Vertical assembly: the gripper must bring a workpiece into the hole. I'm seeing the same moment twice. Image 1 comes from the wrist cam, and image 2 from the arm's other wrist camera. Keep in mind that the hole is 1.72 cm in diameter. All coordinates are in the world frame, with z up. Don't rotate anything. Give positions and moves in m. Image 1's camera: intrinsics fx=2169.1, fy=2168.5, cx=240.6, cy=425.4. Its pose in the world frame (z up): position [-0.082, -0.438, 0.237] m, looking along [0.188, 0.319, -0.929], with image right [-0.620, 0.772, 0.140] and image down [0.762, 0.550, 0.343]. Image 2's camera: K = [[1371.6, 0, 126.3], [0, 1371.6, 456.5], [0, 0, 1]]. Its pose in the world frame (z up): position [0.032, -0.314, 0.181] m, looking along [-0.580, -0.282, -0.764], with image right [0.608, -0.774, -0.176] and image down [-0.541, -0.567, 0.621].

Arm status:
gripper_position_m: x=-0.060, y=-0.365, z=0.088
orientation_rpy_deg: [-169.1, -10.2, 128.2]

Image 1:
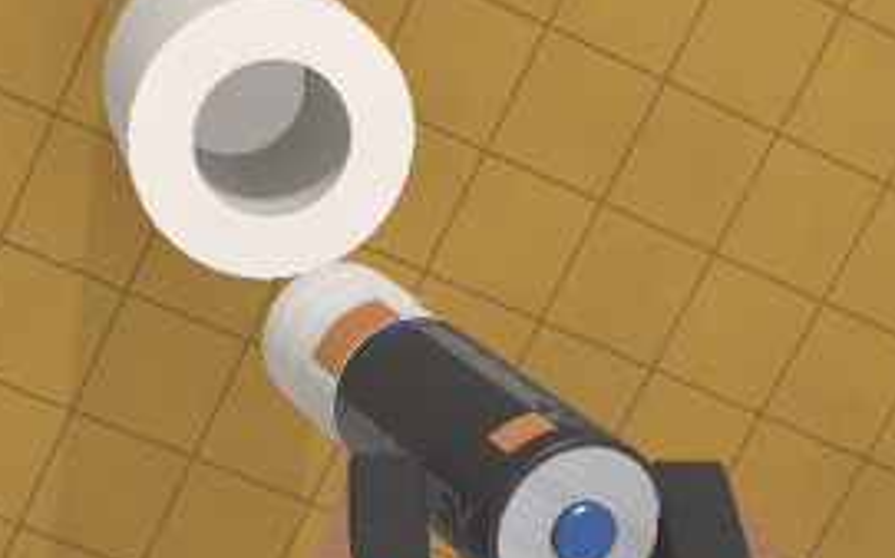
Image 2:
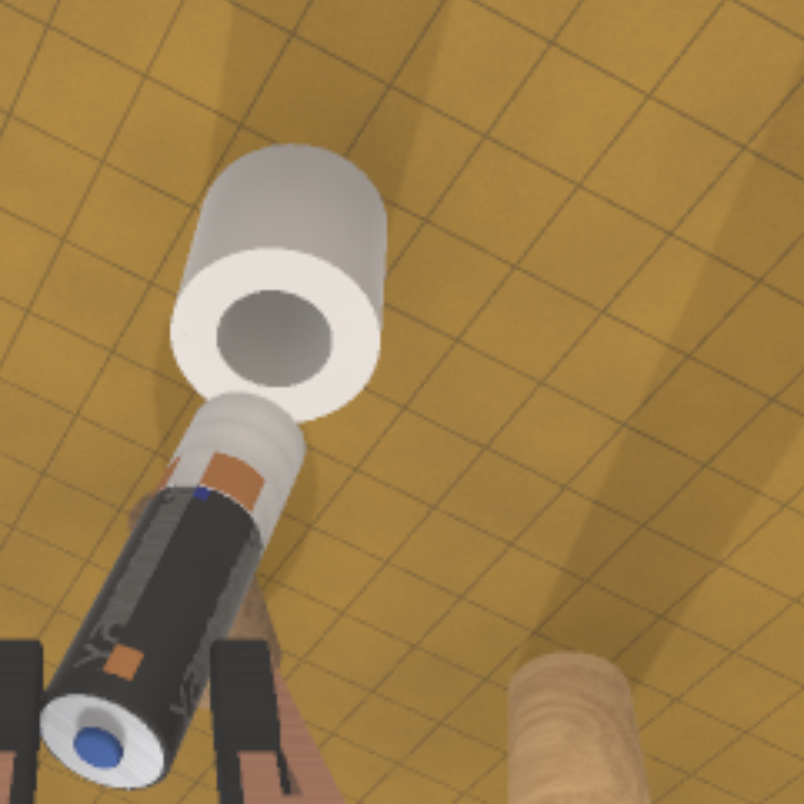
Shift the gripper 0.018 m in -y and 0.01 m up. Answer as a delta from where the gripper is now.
x=0.000, y=-0.018, z=0.010
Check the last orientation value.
[-169.1, -10.2, 128.2]
